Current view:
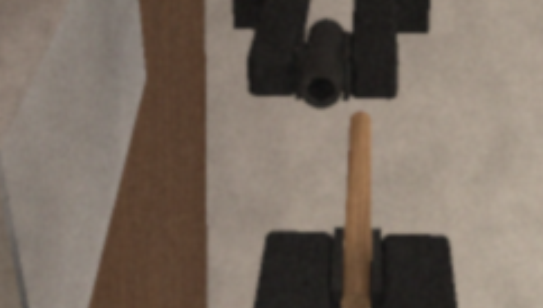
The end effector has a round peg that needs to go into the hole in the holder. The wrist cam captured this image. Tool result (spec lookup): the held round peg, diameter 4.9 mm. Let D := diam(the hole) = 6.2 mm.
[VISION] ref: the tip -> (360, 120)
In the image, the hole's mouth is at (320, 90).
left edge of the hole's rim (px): (307, 89)
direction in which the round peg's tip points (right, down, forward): [0.01, -0.40, 0.92]
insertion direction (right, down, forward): [0.01, -0.40, 0.92]
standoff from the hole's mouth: 11.3 mm
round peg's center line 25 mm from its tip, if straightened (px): (359, 180)
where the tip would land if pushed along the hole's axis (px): (361, 97)
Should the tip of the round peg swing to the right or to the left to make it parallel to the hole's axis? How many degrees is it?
0°
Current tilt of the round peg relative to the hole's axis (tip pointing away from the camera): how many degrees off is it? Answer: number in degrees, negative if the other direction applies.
0
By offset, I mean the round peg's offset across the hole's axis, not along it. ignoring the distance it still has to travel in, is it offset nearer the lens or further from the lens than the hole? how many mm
further from the lens, 1.3 mm
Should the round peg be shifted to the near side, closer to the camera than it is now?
Yes
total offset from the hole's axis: 9.8 mm
